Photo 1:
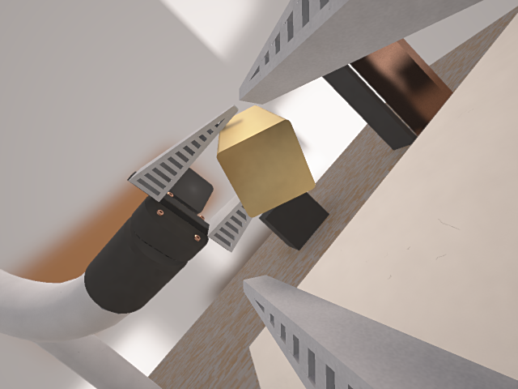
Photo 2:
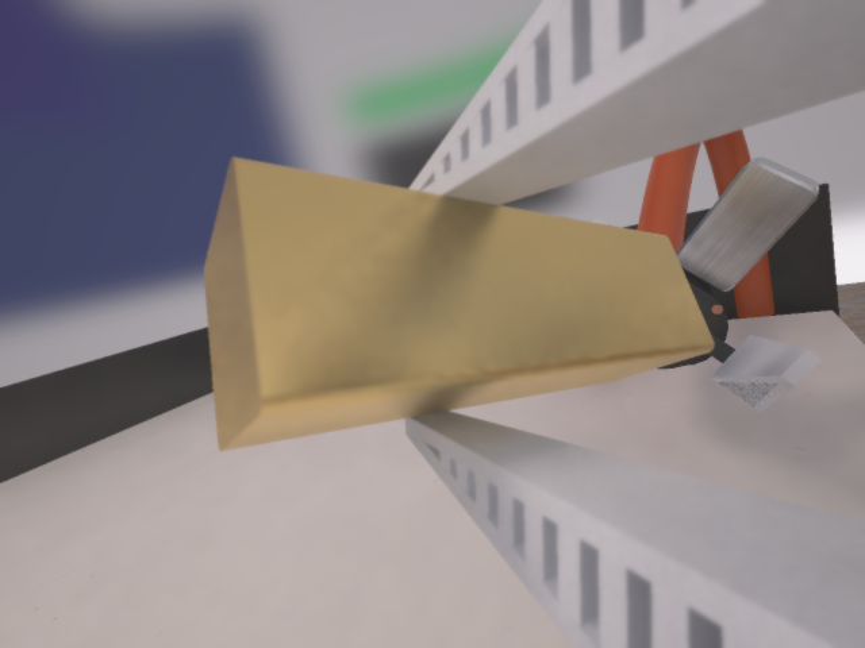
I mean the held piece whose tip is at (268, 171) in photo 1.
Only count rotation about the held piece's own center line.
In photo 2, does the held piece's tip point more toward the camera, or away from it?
Away
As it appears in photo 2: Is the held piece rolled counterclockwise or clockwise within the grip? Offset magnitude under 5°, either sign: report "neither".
Counterclockwise
